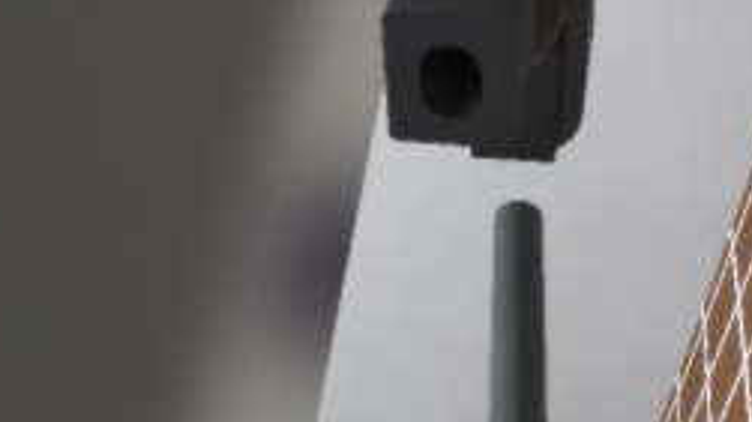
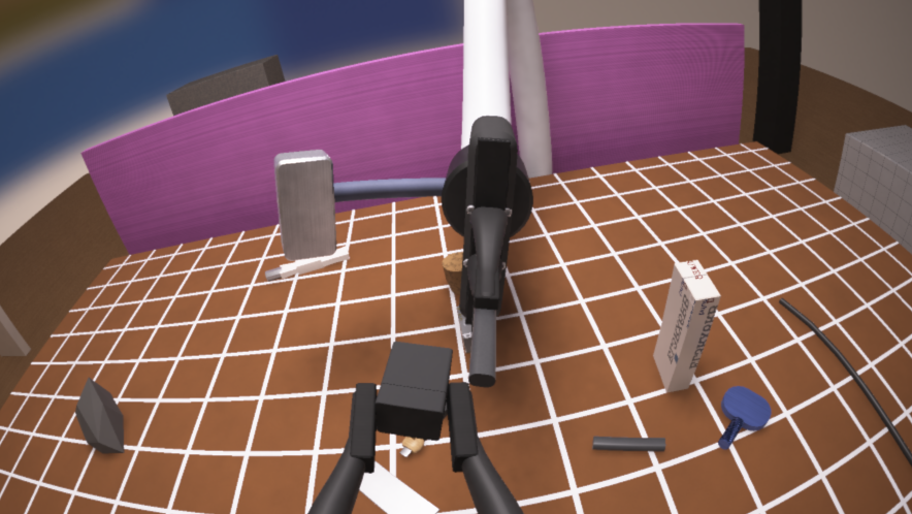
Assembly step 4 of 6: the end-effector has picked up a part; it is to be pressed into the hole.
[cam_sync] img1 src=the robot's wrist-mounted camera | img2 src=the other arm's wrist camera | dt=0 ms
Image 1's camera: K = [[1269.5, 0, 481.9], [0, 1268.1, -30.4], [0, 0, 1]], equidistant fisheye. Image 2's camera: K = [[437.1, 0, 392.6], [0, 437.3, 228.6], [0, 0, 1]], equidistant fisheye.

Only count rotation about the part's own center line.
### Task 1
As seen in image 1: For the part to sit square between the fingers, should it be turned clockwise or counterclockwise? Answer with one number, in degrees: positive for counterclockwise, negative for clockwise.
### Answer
-3
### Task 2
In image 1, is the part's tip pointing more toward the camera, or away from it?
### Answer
away
